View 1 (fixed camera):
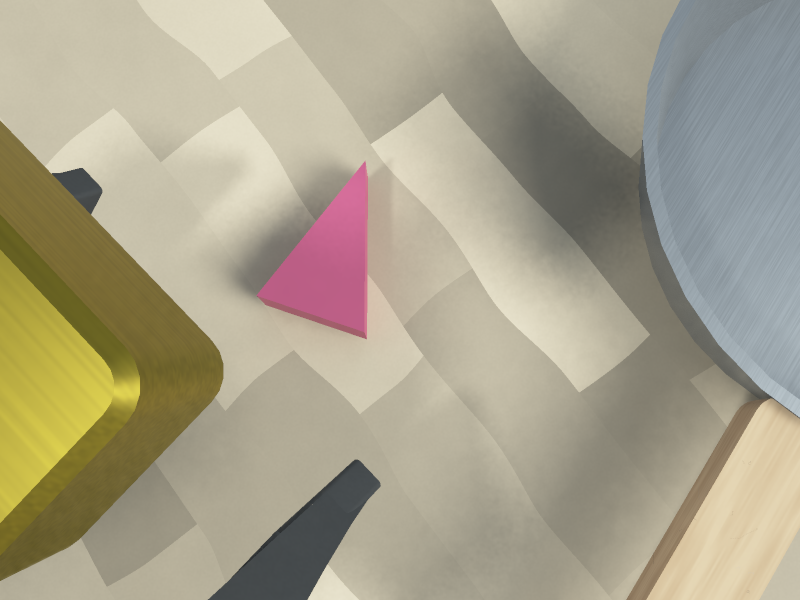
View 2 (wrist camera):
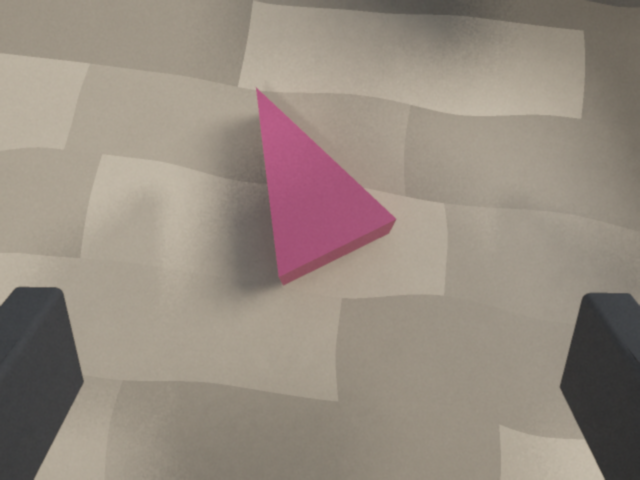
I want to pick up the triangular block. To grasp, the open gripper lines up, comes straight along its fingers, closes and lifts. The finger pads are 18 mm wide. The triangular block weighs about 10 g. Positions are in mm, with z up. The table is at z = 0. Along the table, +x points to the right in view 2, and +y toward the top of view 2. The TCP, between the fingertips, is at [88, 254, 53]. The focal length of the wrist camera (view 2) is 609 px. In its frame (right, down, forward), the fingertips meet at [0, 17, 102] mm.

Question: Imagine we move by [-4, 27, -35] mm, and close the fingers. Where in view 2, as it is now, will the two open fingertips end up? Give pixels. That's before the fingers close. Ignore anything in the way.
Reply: [126, 225] and [482, 228]

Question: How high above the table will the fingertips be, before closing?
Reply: 19 mm

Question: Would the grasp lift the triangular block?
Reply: No

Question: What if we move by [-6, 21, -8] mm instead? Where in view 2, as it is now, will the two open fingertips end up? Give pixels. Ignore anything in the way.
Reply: [66, 224] and [508, 228]

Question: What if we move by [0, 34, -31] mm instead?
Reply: [140, 193] and [502, 197]
